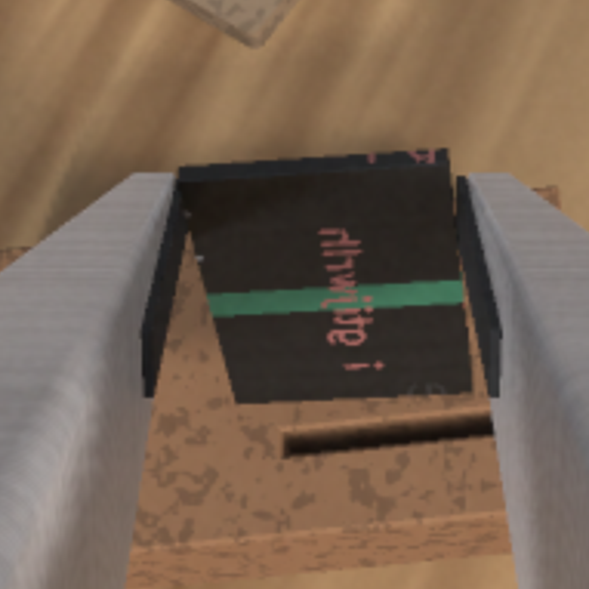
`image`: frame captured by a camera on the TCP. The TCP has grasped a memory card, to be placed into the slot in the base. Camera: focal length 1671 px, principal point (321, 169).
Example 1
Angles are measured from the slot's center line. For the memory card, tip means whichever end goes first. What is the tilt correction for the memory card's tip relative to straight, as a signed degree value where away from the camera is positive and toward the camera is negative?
+20°
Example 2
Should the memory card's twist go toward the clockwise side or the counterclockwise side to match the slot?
counterclockwise
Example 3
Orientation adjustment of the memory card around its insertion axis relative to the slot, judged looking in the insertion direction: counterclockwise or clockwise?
counterclockwise
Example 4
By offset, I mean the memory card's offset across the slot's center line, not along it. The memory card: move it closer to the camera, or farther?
Closer
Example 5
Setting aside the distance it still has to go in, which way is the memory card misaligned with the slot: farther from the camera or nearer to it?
Farther
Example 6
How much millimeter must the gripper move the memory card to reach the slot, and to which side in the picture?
3 mm to the right
